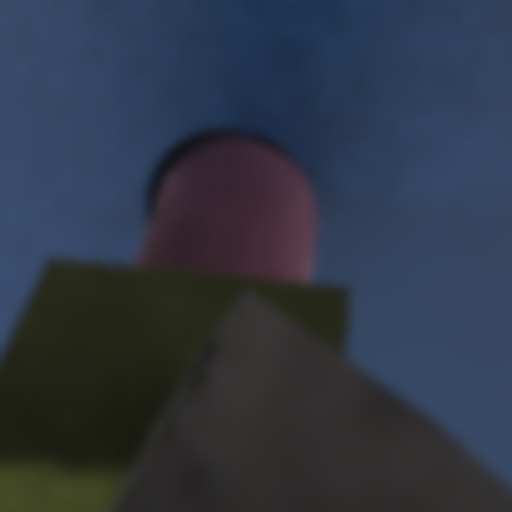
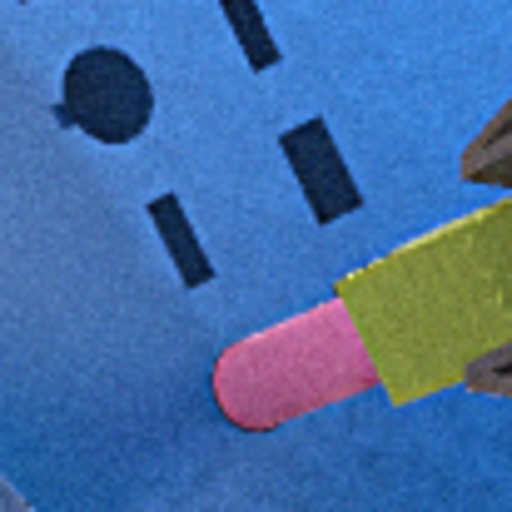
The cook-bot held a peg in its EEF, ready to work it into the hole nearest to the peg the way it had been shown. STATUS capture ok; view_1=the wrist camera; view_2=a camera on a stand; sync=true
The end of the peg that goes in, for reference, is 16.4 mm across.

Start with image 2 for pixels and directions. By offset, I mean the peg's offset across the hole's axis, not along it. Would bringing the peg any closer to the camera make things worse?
Yes
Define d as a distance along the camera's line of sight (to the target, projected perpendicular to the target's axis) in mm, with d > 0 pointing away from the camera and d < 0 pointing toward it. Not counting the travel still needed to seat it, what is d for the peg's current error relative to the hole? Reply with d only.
-1
